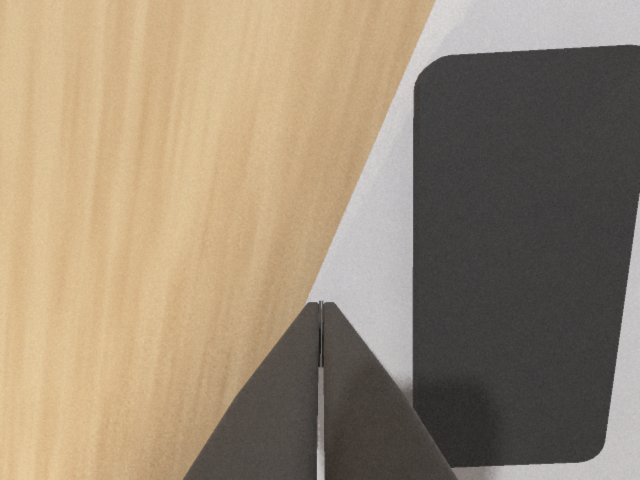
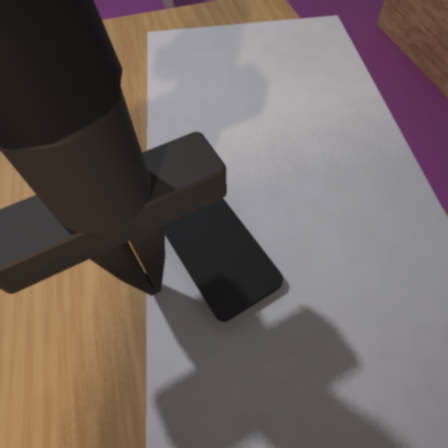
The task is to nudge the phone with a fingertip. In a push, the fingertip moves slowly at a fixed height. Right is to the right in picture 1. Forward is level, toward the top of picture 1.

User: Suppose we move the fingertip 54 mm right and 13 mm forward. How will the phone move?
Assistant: It slides along with almost no turn.
